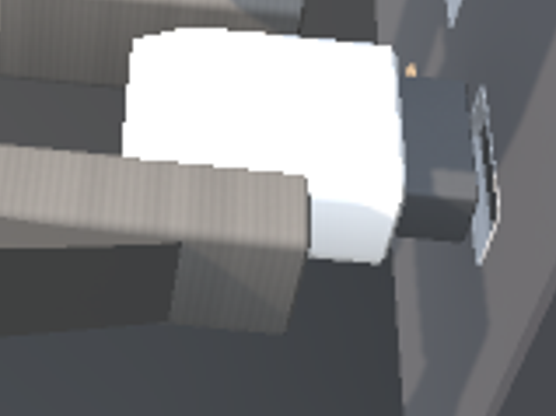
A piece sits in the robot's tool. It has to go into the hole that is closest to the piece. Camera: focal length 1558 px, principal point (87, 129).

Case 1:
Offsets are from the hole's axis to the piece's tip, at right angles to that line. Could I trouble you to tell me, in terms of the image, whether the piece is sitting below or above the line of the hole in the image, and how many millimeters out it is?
Above, 1.3 mm

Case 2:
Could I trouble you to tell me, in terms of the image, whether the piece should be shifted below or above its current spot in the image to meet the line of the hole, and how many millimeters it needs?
Below, 1.3 mm

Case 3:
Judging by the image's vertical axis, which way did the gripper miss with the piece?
Up
